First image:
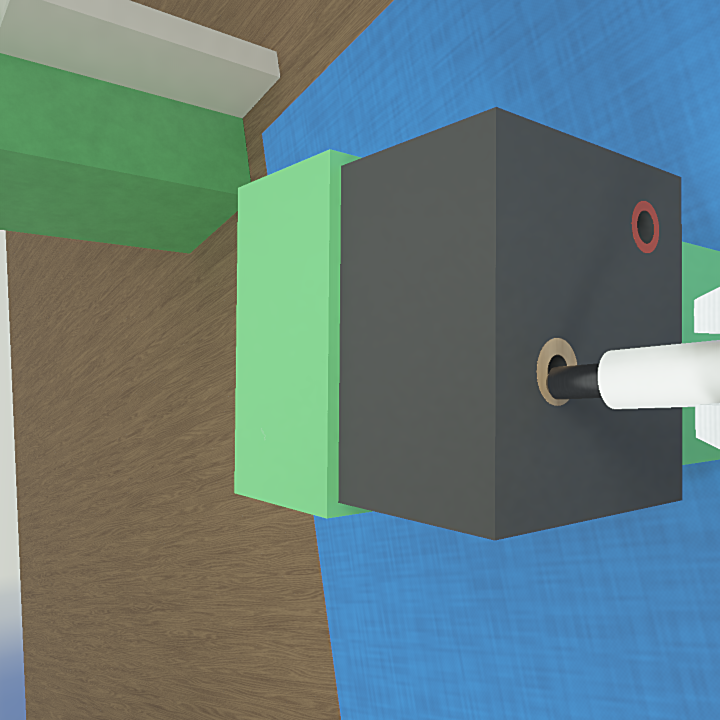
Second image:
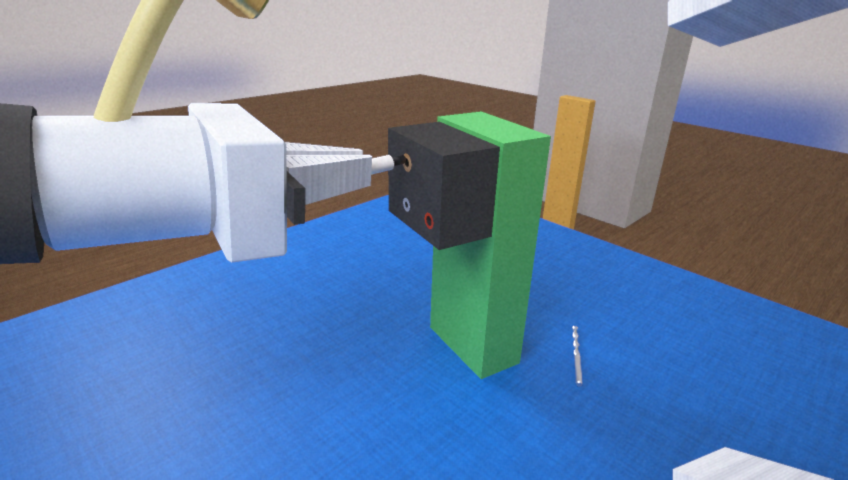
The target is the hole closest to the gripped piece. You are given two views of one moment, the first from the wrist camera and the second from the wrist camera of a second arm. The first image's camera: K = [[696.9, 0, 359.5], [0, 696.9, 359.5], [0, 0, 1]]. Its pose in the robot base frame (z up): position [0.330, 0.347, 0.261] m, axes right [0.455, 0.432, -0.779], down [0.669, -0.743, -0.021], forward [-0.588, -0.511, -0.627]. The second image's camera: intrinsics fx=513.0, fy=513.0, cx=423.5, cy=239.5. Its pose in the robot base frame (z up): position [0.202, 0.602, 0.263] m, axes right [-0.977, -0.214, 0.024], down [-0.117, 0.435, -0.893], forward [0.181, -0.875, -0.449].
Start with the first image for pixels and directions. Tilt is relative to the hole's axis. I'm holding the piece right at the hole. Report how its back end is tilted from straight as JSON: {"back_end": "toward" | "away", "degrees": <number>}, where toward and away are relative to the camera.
{"back_end": "away", "degrees": 2}
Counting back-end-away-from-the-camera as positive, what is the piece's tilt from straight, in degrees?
2 degrees
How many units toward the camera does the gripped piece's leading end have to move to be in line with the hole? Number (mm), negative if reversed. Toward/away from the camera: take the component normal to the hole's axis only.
-2
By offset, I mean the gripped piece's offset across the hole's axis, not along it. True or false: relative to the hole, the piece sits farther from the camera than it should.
False
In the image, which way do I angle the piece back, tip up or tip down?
Tip up
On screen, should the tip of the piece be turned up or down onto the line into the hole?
up
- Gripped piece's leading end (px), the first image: (552, 383)
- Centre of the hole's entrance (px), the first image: (557, 371)
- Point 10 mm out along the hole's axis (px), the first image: (611, 371)
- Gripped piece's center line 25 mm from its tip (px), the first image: (705, 373)
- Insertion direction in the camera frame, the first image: [-0.63, 0.01, 0.78]
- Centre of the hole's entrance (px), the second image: (406, 162)
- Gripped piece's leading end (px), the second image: (404, 159)
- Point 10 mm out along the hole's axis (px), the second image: (392, 164)
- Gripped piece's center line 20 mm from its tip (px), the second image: (377, 165)
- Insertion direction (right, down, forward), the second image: [0.86, -0.21, 0.46]
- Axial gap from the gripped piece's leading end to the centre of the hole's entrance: 0 mm
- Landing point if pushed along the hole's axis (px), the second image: (405, 159)
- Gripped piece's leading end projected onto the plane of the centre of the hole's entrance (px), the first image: (551, 383)
